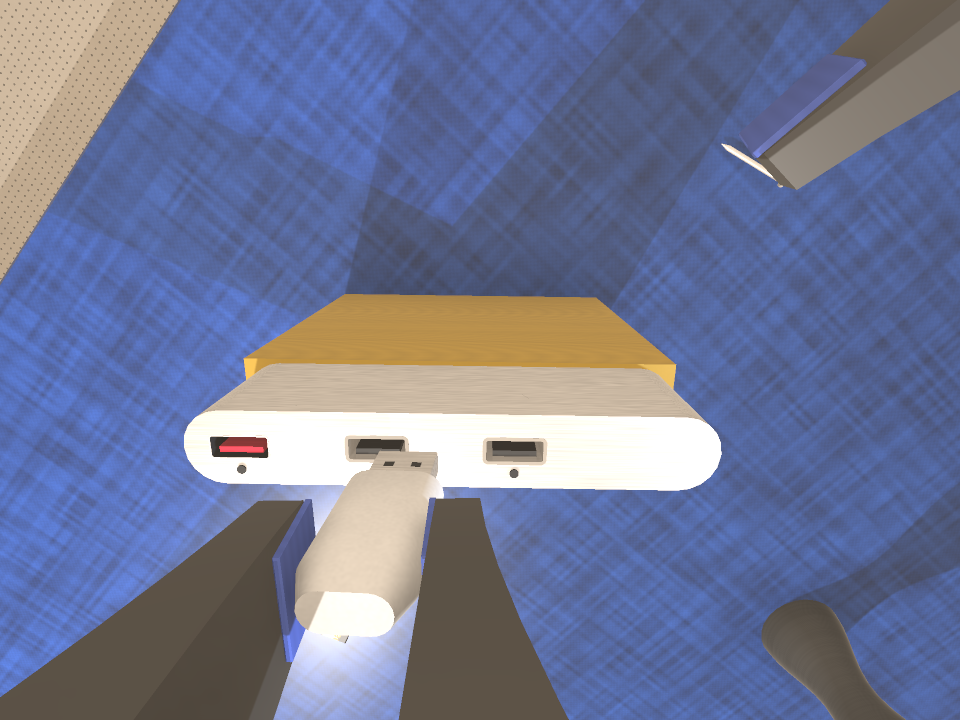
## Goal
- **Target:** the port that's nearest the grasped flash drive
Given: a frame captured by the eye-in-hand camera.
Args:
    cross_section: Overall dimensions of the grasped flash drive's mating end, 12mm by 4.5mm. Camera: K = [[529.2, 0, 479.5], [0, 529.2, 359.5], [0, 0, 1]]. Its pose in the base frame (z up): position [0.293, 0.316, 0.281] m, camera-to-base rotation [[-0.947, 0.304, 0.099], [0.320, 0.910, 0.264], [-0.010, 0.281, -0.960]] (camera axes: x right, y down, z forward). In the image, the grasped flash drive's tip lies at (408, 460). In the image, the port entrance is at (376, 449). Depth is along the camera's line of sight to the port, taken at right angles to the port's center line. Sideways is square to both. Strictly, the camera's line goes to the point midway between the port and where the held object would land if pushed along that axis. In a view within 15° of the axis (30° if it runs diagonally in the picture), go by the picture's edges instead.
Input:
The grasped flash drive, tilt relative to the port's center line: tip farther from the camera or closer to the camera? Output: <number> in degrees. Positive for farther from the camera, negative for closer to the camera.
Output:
-1

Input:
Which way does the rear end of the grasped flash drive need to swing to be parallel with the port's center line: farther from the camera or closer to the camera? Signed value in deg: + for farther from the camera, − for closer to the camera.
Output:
-1

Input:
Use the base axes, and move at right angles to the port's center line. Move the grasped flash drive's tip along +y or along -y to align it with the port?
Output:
-y

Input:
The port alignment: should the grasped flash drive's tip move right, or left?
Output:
Left

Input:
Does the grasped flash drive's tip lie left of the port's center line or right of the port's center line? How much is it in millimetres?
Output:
Right, 7.1 mm

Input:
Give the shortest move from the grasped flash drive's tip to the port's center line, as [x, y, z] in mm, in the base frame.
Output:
[7.8, -1.8, 0.0]

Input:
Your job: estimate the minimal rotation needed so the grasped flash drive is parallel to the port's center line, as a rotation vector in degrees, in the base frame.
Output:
[-1, -3, 0]

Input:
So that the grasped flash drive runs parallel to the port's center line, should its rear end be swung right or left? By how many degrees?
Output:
Right, 3°

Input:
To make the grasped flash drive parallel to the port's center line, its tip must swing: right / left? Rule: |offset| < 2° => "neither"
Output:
Left

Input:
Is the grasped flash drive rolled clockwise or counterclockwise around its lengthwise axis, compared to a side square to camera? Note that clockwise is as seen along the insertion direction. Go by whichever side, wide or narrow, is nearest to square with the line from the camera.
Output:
Counterclockwise

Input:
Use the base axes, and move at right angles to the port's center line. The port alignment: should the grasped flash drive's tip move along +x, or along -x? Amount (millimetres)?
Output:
+x, 7.8 mm

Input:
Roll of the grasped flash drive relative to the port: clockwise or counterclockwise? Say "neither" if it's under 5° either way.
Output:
neither

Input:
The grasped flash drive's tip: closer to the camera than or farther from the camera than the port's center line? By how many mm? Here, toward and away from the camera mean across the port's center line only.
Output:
Closer, 3.6 mm

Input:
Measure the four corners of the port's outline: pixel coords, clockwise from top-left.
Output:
(347, 438), (405, 439), (405, 459), (349, 459)

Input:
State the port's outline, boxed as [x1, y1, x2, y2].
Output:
[347, 438, 405, 459]

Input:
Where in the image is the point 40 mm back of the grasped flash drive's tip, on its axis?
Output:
(349, 602)

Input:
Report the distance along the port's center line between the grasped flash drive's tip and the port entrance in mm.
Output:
7.0 mm

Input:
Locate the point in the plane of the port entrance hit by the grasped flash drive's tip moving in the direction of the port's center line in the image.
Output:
(413, 446)

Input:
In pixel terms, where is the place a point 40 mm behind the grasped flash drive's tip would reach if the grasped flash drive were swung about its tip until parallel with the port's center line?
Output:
(366, 602)
